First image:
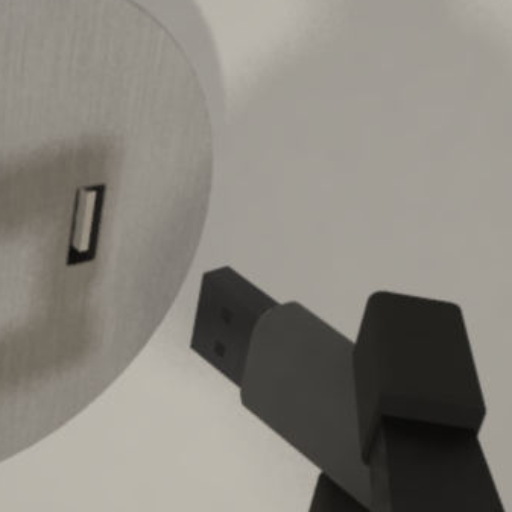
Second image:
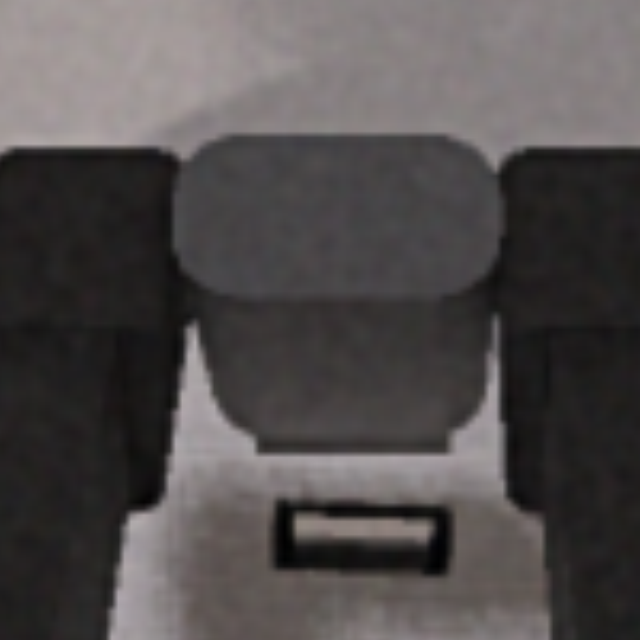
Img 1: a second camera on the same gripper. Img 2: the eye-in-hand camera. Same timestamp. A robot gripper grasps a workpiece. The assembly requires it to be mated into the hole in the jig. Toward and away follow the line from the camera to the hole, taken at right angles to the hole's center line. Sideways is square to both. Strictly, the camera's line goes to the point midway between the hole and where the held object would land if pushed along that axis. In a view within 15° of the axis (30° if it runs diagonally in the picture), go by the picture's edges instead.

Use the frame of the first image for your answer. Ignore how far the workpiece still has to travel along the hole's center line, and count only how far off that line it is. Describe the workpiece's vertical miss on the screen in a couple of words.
Too far up

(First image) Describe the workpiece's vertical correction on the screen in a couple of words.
Move it down

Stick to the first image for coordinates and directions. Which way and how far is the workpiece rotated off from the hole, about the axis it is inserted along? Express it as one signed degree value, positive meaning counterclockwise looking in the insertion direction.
+2.2°

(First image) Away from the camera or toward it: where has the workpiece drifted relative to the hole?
Away from it

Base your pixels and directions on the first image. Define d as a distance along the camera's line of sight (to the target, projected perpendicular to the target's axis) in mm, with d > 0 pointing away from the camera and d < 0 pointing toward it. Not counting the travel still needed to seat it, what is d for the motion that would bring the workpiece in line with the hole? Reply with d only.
-1.7

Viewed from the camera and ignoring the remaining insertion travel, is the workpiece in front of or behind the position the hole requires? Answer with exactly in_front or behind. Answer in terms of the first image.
behind
